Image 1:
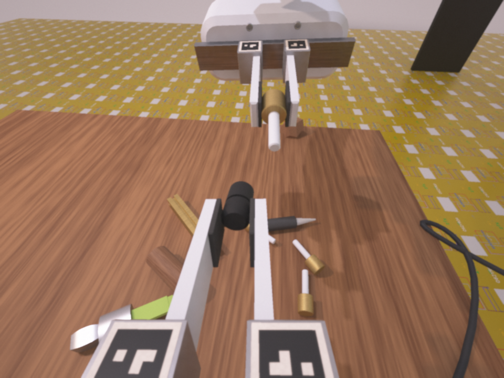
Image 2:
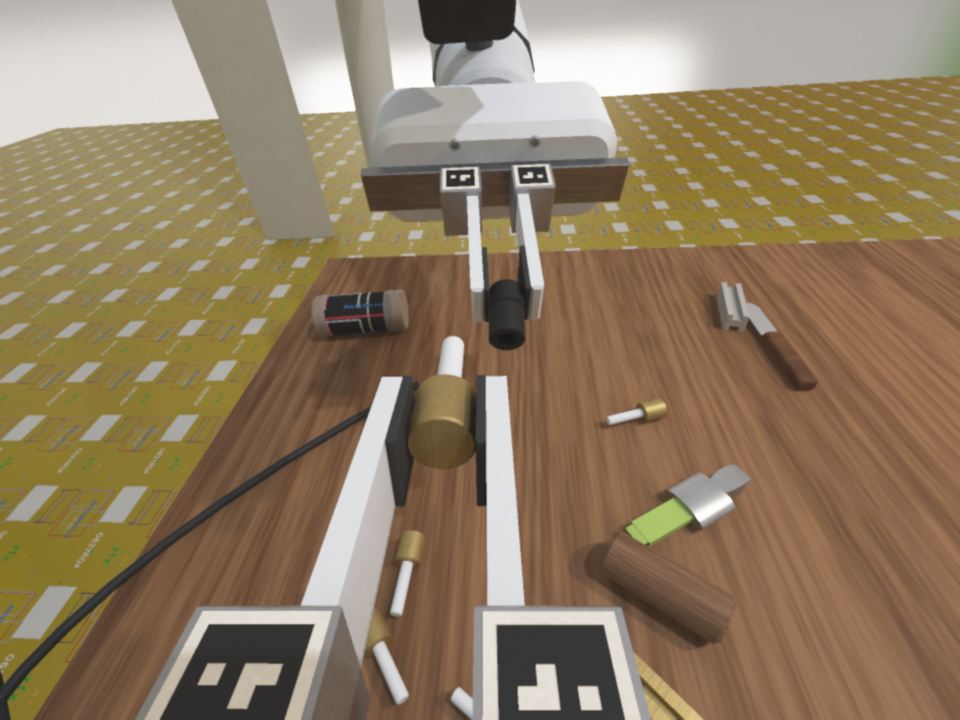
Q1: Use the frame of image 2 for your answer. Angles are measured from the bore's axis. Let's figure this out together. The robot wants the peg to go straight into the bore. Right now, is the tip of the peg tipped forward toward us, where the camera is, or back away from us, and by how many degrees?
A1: Back away from us, 24 degrees.
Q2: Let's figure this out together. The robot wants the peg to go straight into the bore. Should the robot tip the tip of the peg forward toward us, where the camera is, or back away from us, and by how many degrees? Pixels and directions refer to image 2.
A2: Forward toward us, 24 degrees.
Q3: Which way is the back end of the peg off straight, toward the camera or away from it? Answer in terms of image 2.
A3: Toward the camera, by 24°.
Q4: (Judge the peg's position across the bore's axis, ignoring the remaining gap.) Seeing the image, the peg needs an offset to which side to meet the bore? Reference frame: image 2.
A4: The right
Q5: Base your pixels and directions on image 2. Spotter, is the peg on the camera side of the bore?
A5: Yes
